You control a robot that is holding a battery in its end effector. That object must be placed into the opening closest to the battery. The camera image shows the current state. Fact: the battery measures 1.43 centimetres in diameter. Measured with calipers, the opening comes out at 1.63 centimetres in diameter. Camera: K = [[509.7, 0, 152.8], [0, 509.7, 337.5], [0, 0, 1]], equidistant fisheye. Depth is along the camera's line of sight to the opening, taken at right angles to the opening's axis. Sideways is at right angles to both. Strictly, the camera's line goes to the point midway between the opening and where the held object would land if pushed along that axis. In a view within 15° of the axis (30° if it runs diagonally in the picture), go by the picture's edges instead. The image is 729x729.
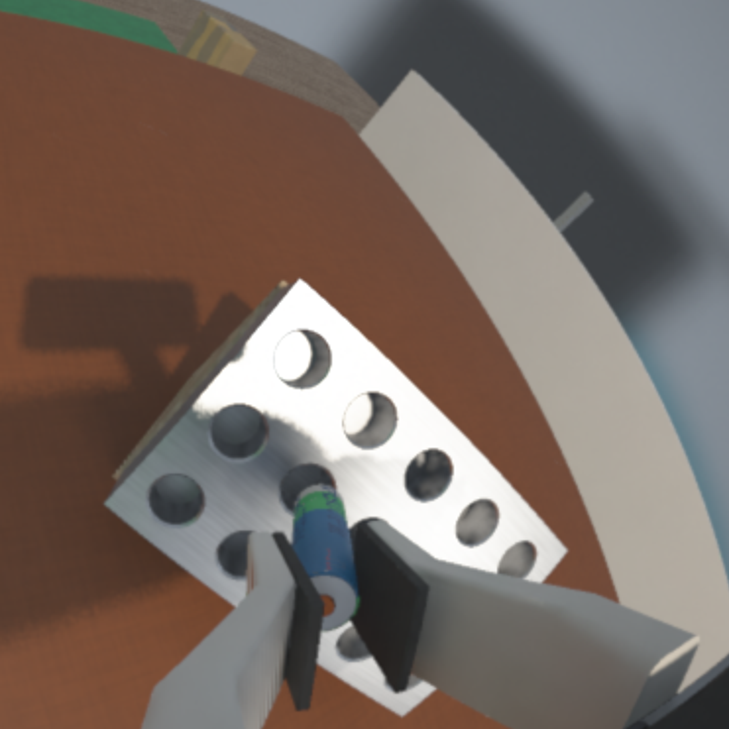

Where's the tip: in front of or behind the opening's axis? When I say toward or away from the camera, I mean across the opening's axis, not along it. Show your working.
Tip at [319, 507], opening at [307, 491]
Gap along the axis ≈ 12.1 mm
Pushed straight in, it lands at [311, 493]
Its miss has a component of 3.5 px away from the viewer
Scale that way ≈ 2.98 px/mm
Offset = 3.5 / 2.98 = 1.2 mm
Final answer: behind
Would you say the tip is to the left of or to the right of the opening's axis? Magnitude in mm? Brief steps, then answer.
Tip at [319, 507], opening at [307, 491]
Gap along the axis ≈ 12.1 mm
Pushed straight in, it lands at [311, 493]
Its miss has a component of 2.2 px to the right
Scale that way ≈ 3.32 px/mm
Offset = 2.2 / 3.32 = 0.7 mm
Final answer: right, 0.7 mm
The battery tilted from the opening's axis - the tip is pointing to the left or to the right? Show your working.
Tip at [319, 507]
30 mm back along its center line: [321, 557]
If it were straight, that would be at [345, 554]
The difference has a component of 22.0 px to the left
At about 4.45 px/mm, that's 22.0 / 4.45 = 4.9 mm
Its rear end leans asin(4.9 / 30) = 9° that way, so its tip points to the right
Final answer: right
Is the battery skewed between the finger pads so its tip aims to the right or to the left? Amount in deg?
right, 16°
